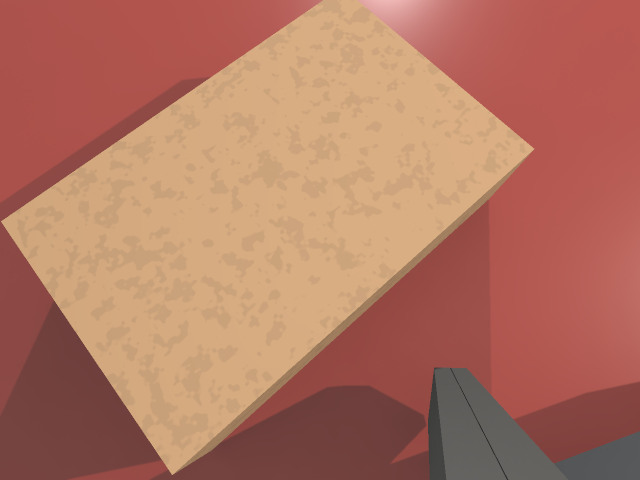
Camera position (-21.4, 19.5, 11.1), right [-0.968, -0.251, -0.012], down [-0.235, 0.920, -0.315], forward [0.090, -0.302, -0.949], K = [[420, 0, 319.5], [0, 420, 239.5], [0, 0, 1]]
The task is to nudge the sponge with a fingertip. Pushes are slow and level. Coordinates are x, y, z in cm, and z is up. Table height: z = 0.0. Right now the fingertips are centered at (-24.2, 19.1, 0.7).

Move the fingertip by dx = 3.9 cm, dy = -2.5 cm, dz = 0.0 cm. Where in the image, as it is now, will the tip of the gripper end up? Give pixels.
(310, 248)

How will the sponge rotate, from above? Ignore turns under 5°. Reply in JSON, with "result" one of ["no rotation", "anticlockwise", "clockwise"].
{"result": "no rotation"}

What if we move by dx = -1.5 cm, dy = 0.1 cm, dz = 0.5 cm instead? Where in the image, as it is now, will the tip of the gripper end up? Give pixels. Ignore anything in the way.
(519, 413)
